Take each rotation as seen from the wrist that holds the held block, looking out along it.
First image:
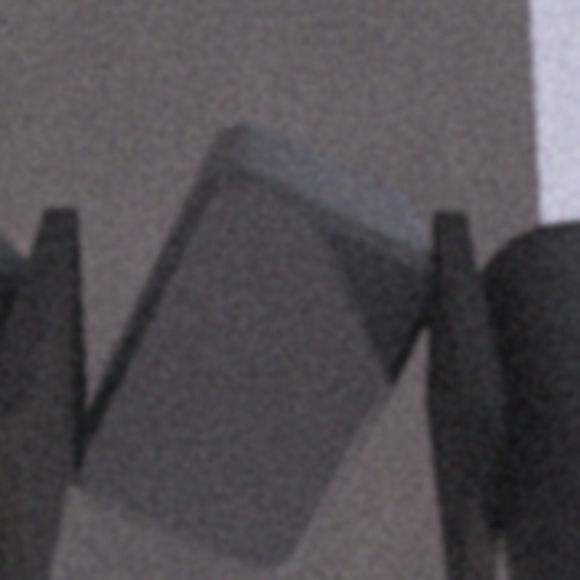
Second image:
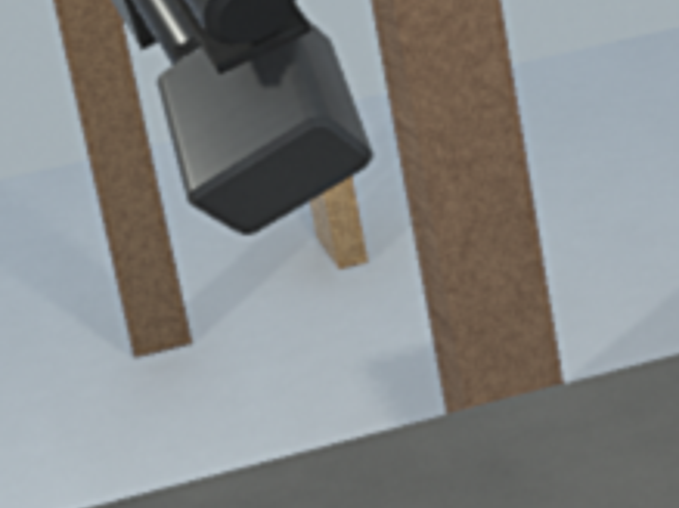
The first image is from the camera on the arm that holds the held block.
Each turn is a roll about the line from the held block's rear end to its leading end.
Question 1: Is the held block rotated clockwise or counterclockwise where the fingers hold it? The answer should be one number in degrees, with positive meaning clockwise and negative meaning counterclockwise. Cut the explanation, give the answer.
26
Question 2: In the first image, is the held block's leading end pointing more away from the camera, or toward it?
away
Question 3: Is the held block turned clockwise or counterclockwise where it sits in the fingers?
clockwise
